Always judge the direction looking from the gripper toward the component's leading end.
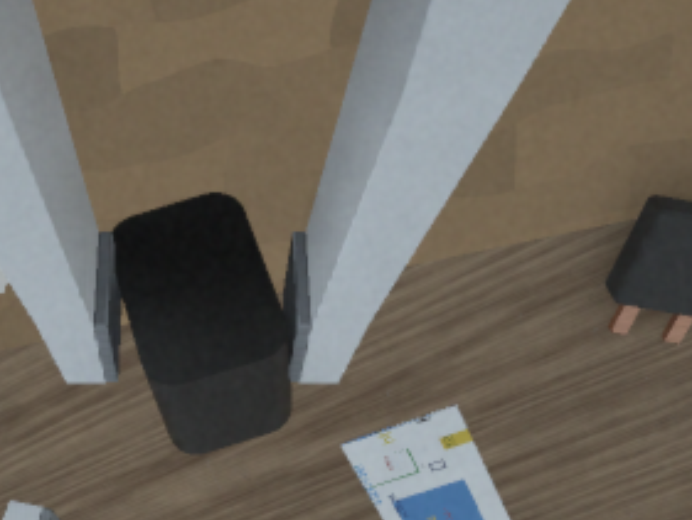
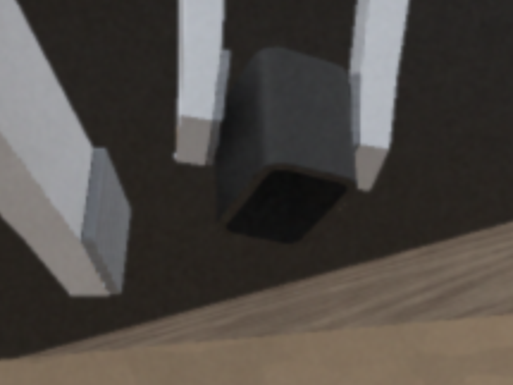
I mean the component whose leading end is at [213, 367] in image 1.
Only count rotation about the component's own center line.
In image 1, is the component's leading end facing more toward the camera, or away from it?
away

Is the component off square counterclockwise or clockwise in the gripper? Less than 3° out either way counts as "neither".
counterclockwise
